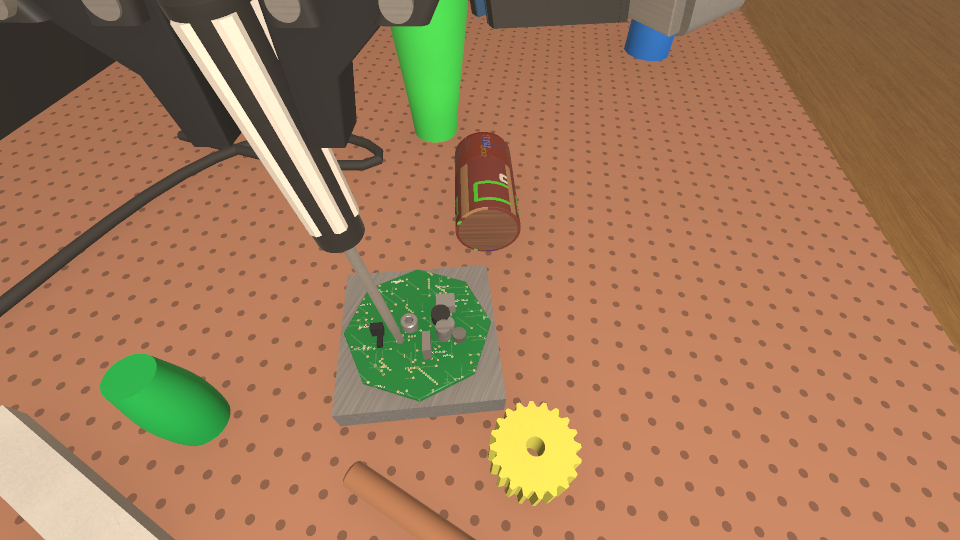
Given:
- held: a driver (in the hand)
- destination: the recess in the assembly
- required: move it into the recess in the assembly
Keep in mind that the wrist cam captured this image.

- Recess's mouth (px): [408, 319]
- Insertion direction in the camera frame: [-0.02, 0.61, 0.80]
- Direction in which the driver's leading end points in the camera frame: [0.06, 0.55, 0.83]
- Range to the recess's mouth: 16.8 cm
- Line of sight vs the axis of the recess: 31 degrees
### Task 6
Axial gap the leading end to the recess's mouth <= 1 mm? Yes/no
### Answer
Yes
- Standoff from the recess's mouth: 0.3 mm
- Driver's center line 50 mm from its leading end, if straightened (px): [377, 261]
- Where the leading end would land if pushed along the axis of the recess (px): [400, 340]
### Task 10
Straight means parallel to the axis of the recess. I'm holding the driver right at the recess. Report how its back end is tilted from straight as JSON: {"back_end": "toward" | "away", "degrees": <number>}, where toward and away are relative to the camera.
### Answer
{"back_end": "toward", "degrees": 2}
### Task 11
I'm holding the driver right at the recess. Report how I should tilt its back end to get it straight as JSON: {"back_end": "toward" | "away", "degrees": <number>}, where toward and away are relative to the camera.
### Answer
{"back_end": "away", "degrees": 2}
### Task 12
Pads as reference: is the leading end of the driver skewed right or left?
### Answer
Right
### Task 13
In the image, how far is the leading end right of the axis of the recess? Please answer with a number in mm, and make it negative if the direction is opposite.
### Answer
-5.2
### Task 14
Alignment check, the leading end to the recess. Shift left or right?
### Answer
Right
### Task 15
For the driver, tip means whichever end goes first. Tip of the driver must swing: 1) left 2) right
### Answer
1
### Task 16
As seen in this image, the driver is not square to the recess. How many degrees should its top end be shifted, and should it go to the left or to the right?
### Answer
6 degrees, to the right
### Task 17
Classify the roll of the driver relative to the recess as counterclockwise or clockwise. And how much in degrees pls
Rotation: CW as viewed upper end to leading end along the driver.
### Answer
Can't tell exactly from this view: somewhere between 18 degrees clockwise and 16 degrees counterclockwise. I'd look again from closer, or from another side.
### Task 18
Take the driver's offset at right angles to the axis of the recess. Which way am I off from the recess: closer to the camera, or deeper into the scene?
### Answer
Closer to the camera.
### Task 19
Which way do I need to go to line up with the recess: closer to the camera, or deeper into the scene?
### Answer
Deeper into the scene.
